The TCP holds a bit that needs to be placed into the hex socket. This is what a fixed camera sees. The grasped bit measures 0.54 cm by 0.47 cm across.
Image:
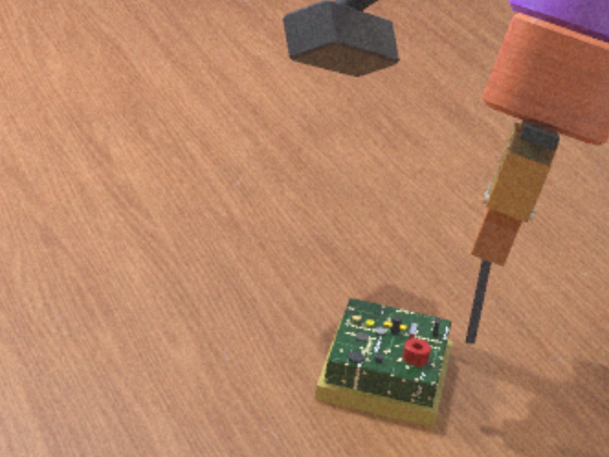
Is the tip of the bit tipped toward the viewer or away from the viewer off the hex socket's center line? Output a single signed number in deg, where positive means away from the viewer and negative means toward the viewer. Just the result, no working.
-20
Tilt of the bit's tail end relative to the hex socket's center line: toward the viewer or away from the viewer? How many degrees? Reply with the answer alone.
away, 20°
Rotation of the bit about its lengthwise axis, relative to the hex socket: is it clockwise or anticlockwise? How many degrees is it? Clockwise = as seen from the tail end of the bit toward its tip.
Unclear from this view: somewhere between 10° clockwise and 58° anticlockwise. A closer look or another angle would help.
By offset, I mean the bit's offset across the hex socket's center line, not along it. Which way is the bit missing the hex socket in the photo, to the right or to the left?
It's missing it to the right.
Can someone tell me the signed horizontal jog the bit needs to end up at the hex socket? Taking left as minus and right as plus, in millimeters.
-23.4 mm
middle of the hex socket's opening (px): [418, 345]
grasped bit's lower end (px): [470, 343]
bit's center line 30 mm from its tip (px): [482, 281]
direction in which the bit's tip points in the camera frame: [-0.16, 0.97, 0.19]
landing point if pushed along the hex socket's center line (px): [466, 356]
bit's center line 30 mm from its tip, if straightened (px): [482, 289]
